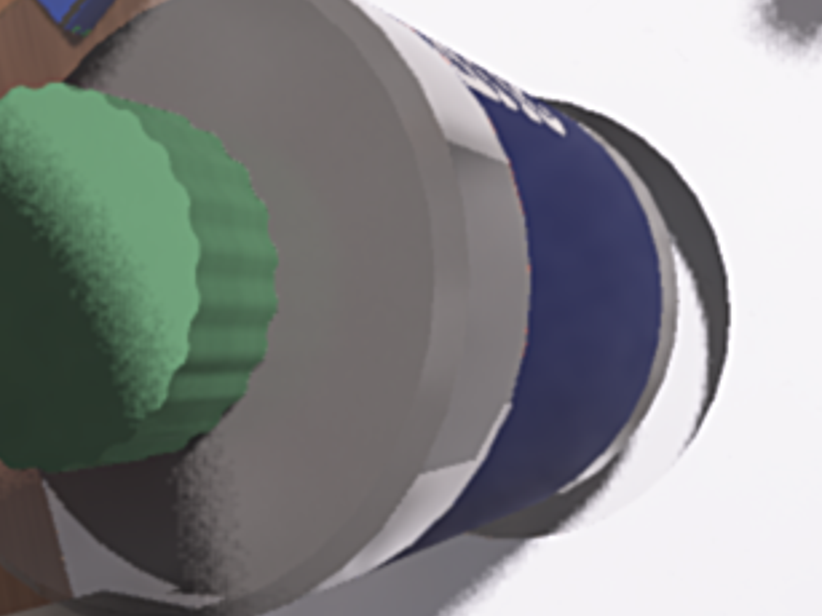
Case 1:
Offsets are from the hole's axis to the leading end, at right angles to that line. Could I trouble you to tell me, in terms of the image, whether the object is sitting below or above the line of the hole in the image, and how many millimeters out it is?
Above, 1.4 mm
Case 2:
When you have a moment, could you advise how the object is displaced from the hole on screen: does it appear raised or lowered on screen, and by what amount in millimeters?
Raised, 1.4 mm
